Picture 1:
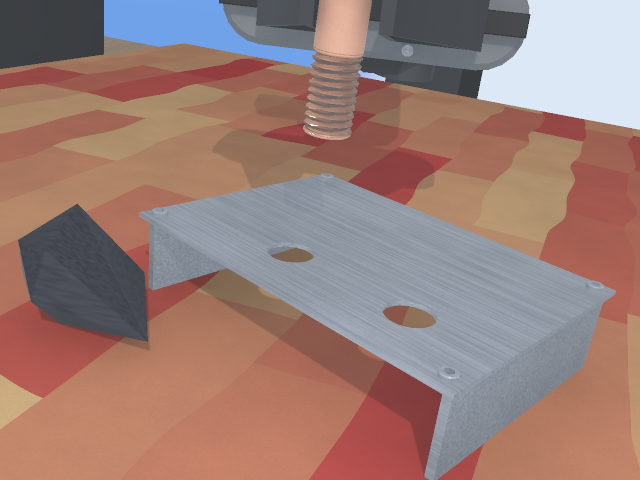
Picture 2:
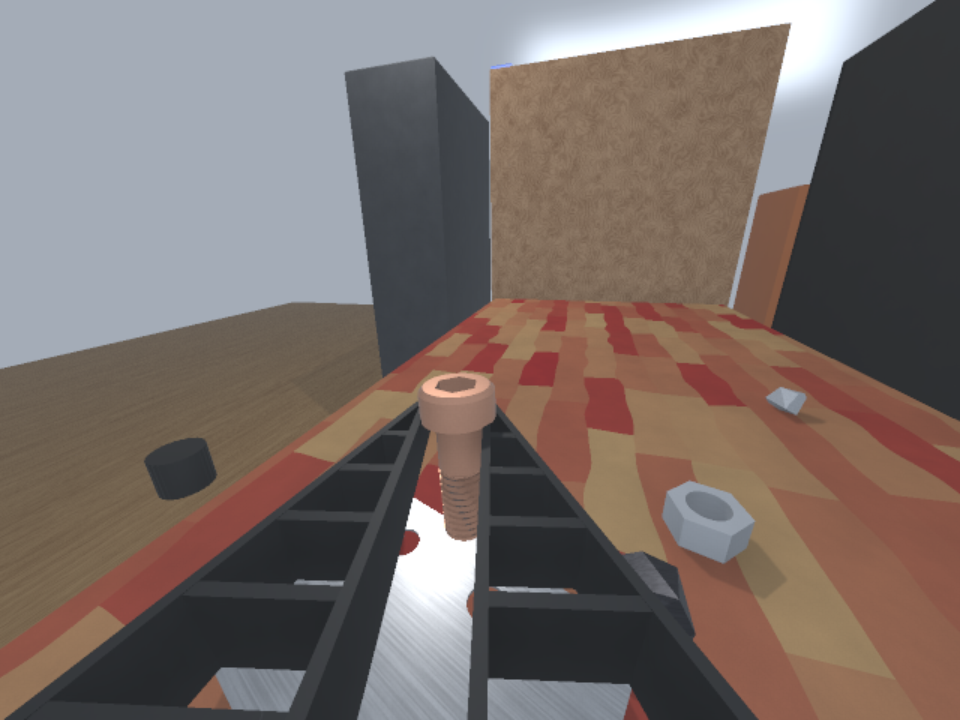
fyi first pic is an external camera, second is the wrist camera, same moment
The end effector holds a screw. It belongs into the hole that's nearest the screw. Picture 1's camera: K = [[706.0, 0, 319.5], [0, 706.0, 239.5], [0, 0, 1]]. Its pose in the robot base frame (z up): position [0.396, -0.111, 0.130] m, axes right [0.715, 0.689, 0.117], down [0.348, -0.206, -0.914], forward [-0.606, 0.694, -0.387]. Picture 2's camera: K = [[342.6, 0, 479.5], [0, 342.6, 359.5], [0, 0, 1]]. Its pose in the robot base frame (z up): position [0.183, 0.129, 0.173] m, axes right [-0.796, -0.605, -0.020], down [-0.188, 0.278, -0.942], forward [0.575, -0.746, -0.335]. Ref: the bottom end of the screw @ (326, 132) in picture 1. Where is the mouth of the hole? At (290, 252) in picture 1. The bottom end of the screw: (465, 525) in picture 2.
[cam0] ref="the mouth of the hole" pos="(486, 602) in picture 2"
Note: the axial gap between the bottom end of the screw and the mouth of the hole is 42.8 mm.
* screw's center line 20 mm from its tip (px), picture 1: (335, 70)
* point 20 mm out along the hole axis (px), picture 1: (296, 197)
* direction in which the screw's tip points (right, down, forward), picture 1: [-0.13, 0.89, 0.43]
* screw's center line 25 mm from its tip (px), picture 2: (461, 466)
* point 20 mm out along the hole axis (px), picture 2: (485, 567)
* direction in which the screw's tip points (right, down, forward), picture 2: [0.04, 0.95, 0.29]
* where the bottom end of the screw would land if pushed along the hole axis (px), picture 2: (469, 607)
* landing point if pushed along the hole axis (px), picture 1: (311, 253)
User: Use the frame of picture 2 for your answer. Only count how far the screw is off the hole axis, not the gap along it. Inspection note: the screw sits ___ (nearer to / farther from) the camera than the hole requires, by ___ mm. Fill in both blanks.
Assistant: Nearer to, 1.4 mm
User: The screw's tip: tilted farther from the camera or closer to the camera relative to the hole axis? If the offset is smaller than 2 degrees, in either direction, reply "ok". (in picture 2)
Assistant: closer
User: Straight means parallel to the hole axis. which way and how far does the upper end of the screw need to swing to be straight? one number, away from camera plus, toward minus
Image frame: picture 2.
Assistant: -3°
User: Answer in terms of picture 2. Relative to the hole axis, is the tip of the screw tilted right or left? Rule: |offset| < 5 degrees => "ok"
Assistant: ok
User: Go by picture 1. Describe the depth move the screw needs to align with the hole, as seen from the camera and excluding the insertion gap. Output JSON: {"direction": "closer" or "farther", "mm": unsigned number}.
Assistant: {"direction": "closer", "mm": 1.0}
